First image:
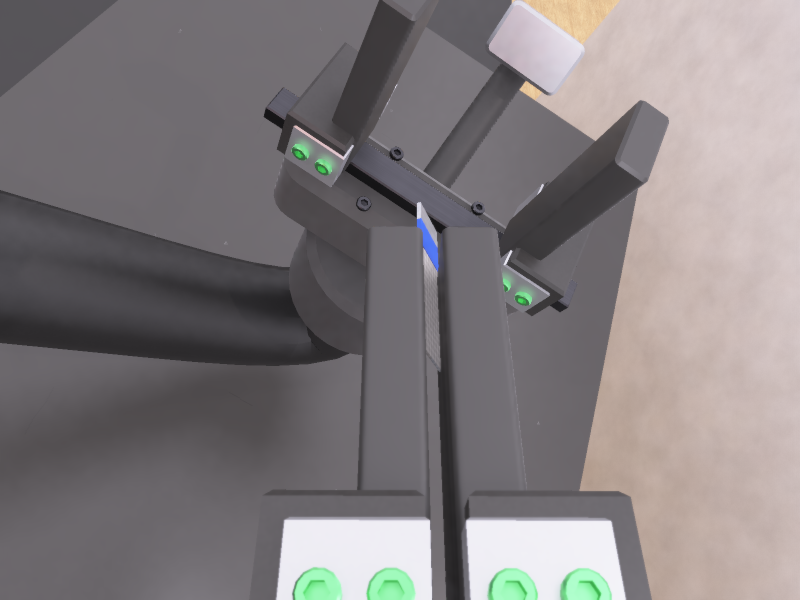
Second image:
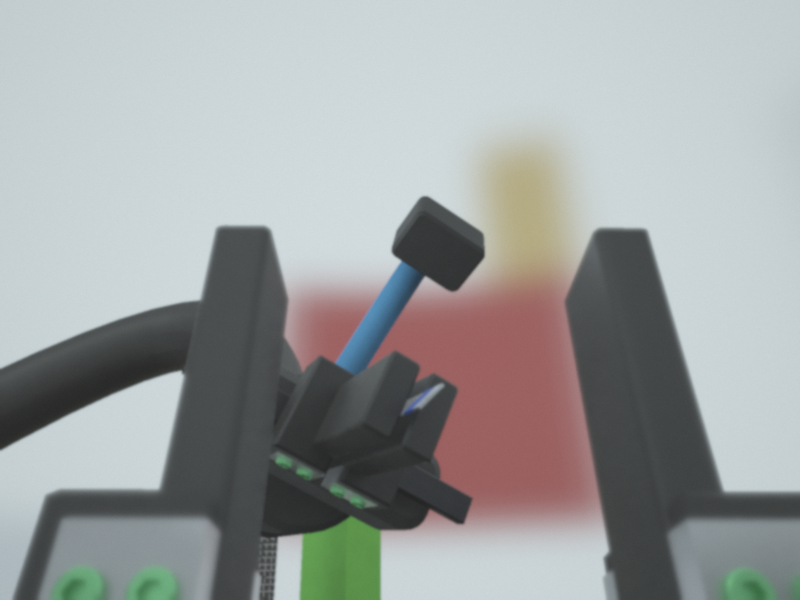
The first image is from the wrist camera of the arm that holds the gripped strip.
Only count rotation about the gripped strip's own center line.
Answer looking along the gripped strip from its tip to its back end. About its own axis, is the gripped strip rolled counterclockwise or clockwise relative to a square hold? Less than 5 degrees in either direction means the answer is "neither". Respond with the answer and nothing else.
clockwise
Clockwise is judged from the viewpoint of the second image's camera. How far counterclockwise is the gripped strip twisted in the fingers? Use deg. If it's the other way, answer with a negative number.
-22
